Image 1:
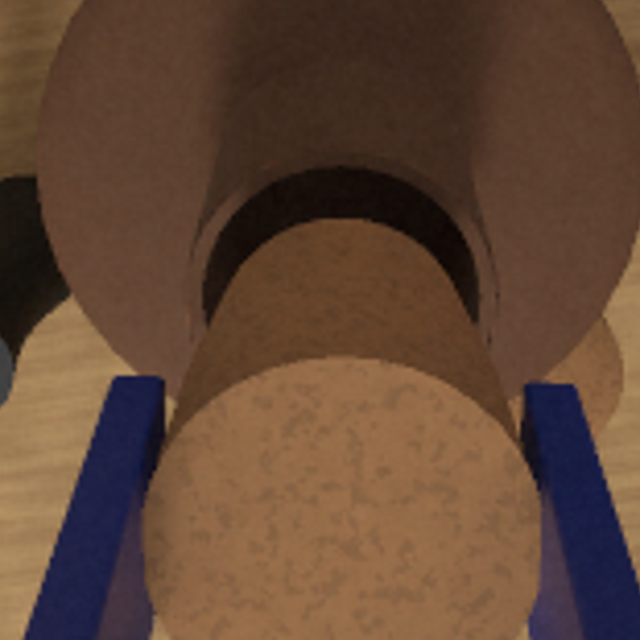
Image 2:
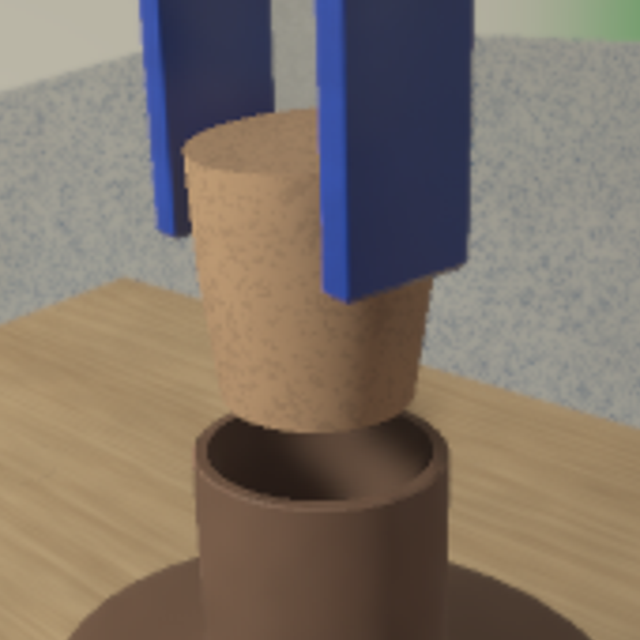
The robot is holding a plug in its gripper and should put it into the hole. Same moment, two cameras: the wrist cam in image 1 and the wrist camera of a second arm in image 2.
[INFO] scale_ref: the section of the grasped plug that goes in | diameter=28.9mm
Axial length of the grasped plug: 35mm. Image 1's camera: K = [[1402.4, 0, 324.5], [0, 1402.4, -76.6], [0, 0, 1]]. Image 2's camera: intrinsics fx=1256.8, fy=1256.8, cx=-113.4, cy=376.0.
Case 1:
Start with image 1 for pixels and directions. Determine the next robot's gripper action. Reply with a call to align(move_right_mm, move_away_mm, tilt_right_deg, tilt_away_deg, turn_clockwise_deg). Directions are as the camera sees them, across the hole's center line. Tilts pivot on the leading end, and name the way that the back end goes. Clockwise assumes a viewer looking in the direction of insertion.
align(0.0, 0.1, 0, 0, 0)
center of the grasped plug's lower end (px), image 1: [341, 335]
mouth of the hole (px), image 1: [341, 298]
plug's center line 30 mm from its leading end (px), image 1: [342, 511]
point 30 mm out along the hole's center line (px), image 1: [340, 452]
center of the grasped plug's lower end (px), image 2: [315, 390]
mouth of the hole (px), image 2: [316, 447]
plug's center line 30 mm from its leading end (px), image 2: [310, 173]
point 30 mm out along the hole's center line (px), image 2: [311, 239]
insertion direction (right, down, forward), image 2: [0.16, 0.91, 0.39]
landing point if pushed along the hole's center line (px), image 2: [317, 447]
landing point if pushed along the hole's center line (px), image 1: [341, 298]
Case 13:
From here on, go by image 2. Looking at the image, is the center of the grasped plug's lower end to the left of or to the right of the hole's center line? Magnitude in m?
0.000 m
